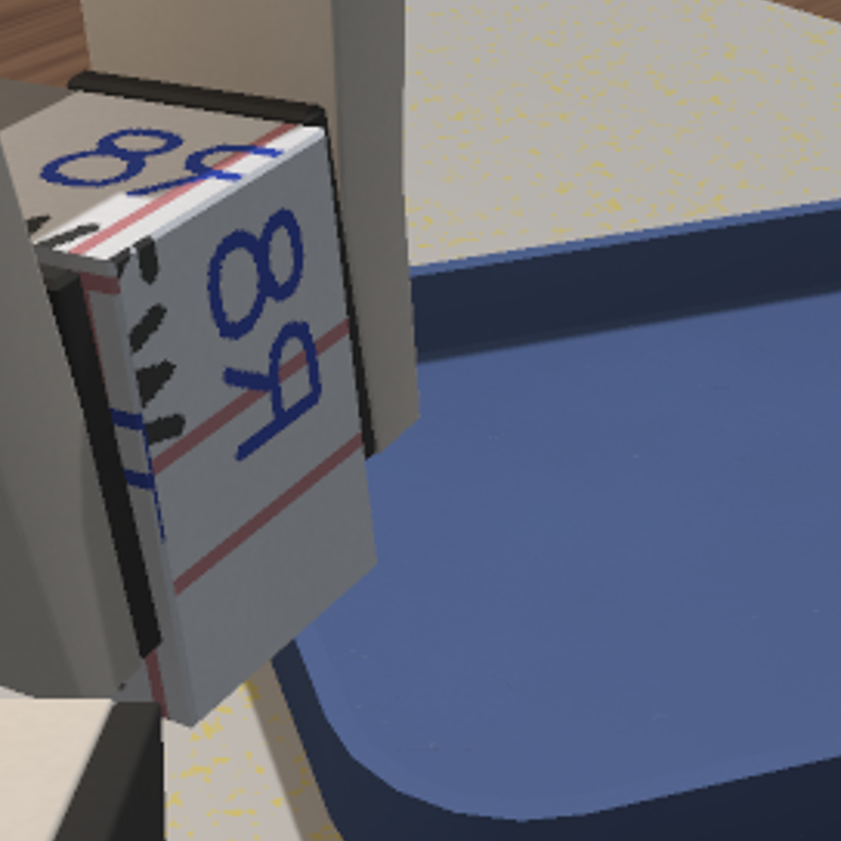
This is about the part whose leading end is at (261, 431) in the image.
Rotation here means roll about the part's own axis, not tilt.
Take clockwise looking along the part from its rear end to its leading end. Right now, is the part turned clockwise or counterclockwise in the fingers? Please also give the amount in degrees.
2° counterclockwise
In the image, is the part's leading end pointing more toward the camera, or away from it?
toward
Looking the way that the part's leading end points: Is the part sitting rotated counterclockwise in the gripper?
yes
